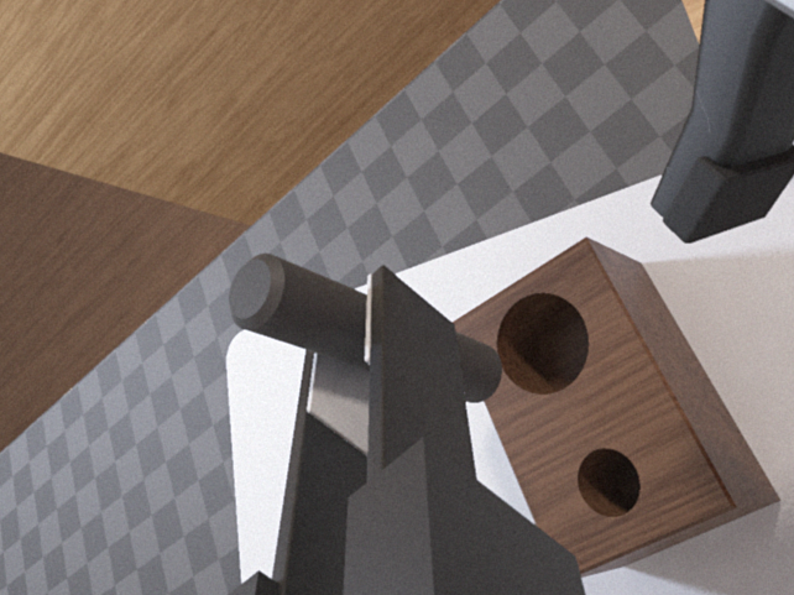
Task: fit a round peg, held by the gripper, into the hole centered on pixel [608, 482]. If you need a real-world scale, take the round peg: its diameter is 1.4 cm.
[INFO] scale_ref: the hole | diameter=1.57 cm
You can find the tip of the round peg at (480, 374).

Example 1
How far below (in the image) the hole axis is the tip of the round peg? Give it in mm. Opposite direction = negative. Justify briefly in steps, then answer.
Tip at (480, 374), hole at (608, 482)
Gap along the axis ≈ 32.2 mm
Pushed straight in, it lands at (543, 383)
Its miss has a component of 95.1 px toward the top of the picture
Scale that way ≈ 4.16 px/mm
Offset = 95.1 / 4.16 = 22.9 mm
=> -22.9
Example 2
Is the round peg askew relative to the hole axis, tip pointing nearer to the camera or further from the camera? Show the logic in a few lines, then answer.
If it were straight, the round peg would be seen about 31° from end-on
It's seen about 35° from end-on
Its back end leans 35 - 31 = 4° further from the camera, so its tip points nearer to the camera
=> Nearer
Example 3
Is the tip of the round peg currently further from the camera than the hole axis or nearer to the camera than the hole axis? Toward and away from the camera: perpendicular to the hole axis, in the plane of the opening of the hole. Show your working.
Tip at (480, 374), hole at (608, 482)
Gap along the axis ≈ 32.2 mm
Pushed straight in, it lands at (543, 383)
Its miss has a component of 62.9 px further from the camera
Scale that way ≈ 3.77 px/mm
Offset = 62.9 / 3.77 = 16.7 mm
=> Further
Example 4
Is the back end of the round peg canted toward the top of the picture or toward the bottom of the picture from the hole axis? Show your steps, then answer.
Tip at (480, 374)
50 mm back along its center line: (335, 320)
If it were straight, that would be at (342, 354)
The difference has a component of 34.3 px toward the top of the picture
At about 5.35 px/mm, that's 34.3 / 5.35 = 6.4 mm
Its back end leans asin(6.4 / 50) = 7° that way, so its tip points toward the bottom of the picture
=> Up
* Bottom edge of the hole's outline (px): (609, 516)
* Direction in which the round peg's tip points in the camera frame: [0.66, 0.36, 0.66]
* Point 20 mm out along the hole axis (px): (572, 484)
